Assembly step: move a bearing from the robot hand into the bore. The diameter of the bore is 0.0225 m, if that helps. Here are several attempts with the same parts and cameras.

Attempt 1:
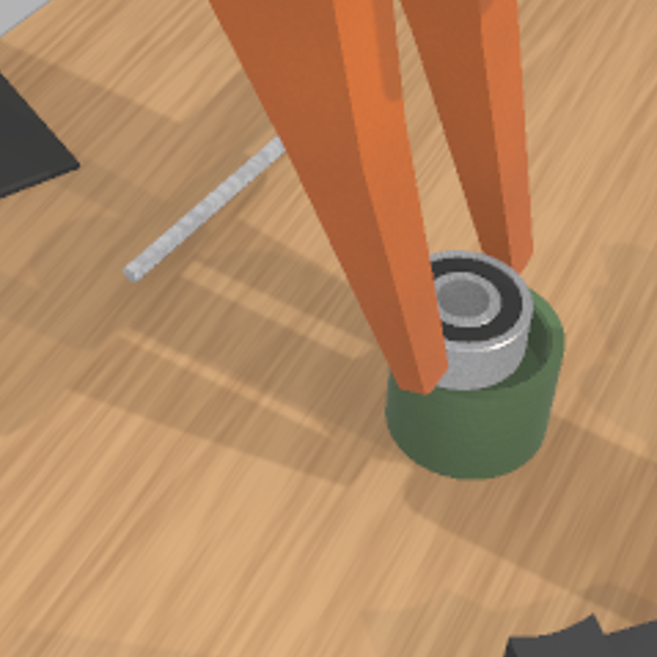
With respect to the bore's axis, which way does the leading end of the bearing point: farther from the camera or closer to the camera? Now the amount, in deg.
0°

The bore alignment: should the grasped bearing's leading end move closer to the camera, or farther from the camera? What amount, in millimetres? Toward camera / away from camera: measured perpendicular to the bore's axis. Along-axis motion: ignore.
4.8 mm farther
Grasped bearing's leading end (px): (457, 337)
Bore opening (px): (479, 333)
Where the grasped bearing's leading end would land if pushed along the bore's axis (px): (455, 352)
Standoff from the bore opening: 3.5 mm

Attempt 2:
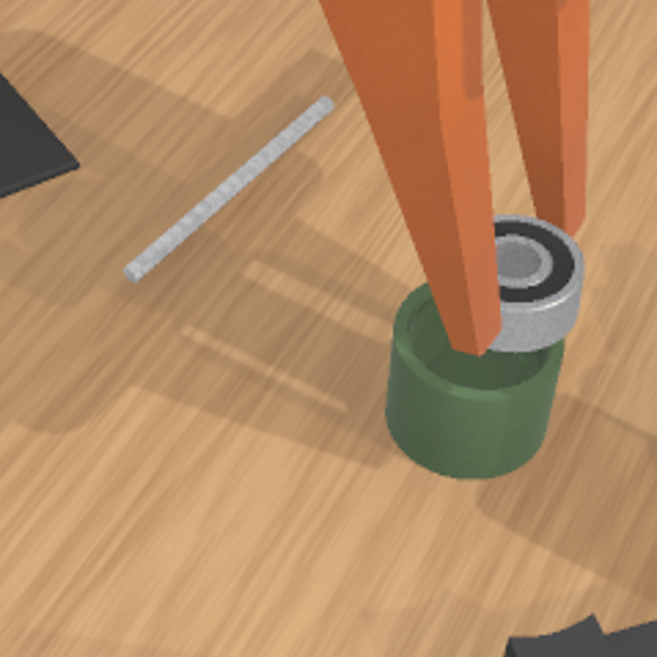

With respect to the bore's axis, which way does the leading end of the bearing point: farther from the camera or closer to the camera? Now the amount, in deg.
1° closer

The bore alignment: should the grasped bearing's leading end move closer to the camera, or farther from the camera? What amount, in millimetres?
1.2 mm farther
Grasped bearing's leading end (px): (510, 302)
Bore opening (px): (479, 333)
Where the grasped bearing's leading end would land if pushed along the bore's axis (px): (502, 343)
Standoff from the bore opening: 9.7 mm

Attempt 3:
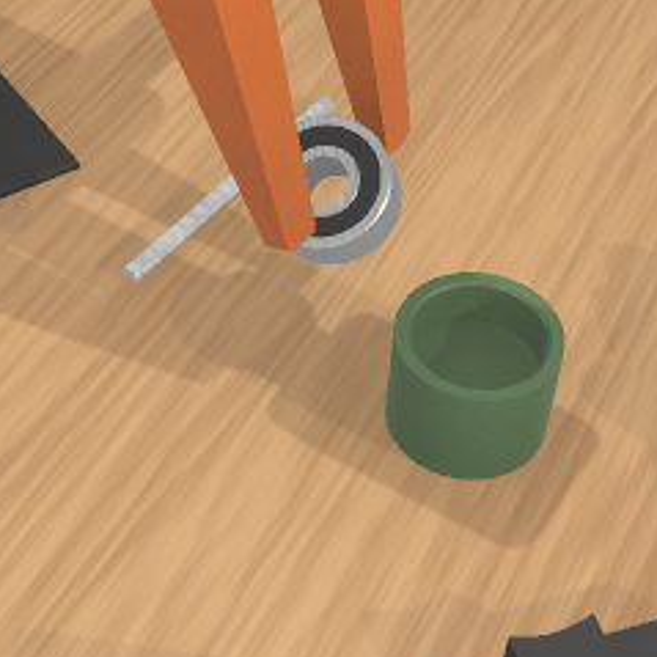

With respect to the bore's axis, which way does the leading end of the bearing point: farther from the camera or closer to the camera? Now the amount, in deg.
29° farther

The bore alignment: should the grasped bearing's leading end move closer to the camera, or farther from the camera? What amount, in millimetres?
12.5 mm closer
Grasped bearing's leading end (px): (335, 199)
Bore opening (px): (479, 333)
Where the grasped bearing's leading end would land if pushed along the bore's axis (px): (332, 262)
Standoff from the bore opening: 14.0 mm

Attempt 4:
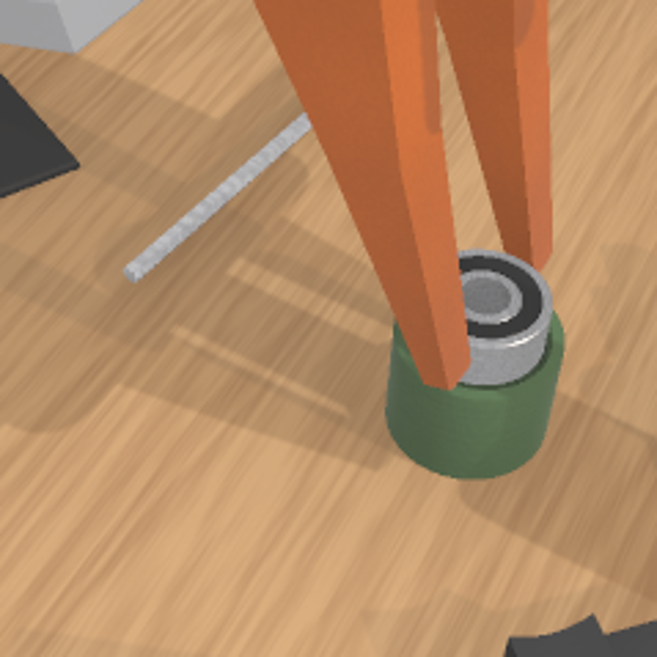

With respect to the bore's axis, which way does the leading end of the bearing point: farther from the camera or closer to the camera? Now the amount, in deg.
0°

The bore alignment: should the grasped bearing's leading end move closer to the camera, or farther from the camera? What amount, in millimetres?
0.4 mm farther
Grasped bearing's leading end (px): (478, 334)
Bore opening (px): (479, 333)
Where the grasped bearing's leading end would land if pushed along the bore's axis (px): (478, 335)
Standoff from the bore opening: 0.2 mm

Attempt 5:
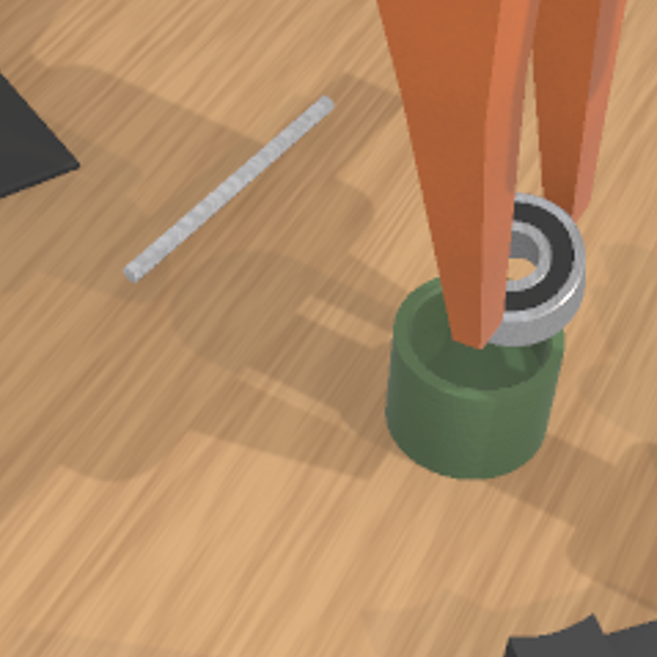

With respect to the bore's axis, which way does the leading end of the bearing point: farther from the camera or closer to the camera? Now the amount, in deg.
20° farther

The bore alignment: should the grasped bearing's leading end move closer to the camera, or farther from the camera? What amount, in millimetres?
2.0 mm farther
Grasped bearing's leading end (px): (514, 281)
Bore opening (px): (479, 333)
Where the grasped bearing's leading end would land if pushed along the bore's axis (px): (503, 347)
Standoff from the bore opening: 15.0 mm

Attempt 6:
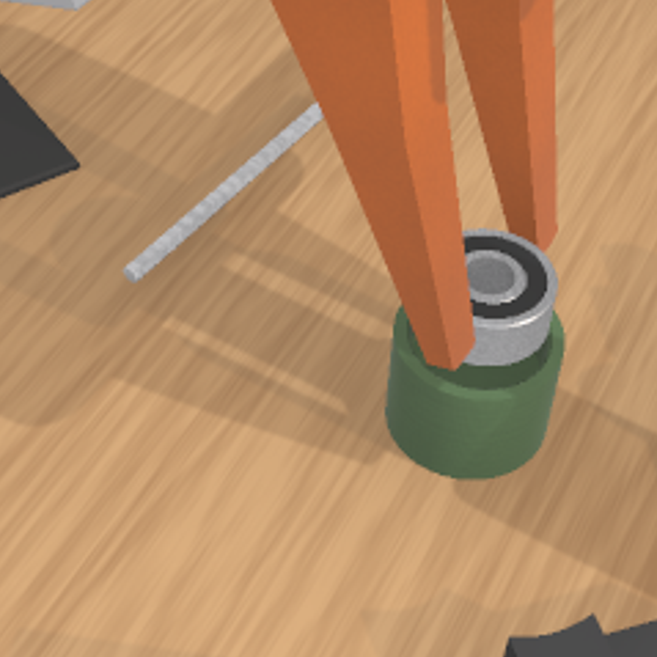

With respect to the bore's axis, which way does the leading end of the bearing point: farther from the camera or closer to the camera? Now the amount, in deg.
0°

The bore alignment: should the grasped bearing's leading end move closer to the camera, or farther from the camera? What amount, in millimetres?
0.0 mm
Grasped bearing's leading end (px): (482, 315)
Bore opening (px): (479, 333)
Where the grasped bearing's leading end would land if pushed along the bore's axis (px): (479, 333)
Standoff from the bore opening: 4.4 mm

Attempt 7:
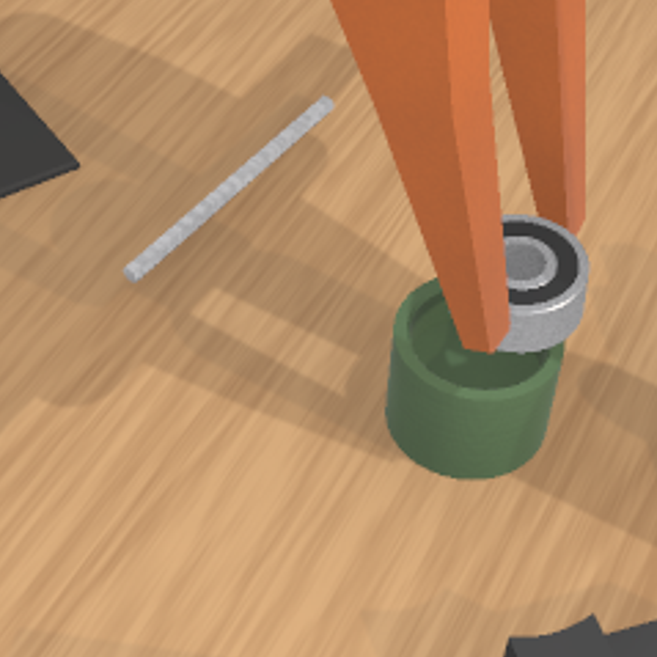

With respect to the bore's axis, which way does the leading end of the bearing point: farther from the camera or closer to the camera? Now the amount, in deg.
1° farther

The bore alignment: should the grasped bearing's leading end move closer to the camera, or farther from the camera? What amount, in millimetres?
1.1 mm closer
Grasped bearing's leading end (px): (516, 301)
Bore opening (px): (479, 333)
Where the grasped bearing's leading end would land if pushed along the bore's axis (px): (510, 333)
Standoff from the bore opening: 7.7 mm

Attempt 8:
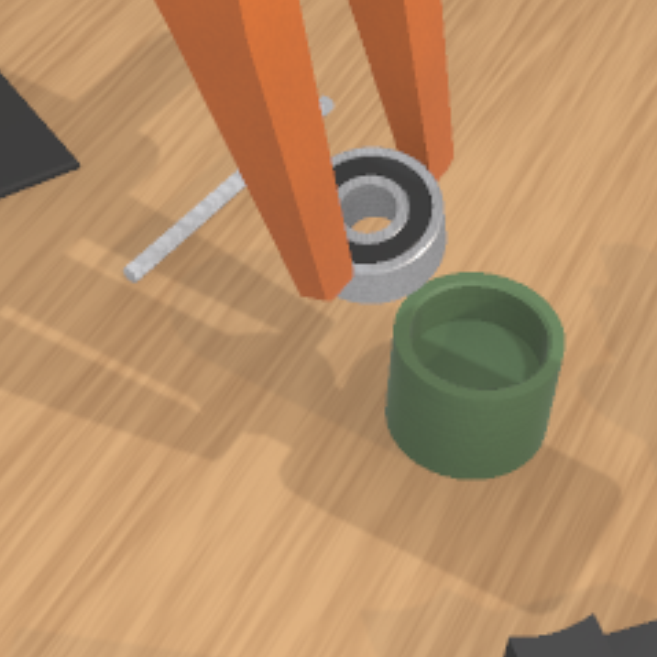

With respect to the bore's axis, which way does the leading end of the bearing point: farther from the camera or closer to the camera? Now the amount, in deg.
16° farther

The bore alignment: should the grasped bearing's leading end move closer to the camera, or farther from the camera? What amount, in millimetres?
3.8 mm farther
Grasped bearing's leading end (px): (373, 240)
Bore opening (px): (479, 333)
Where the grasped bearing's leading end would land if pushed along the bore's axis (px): (365, 337)
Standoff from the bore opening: 21.5 mm
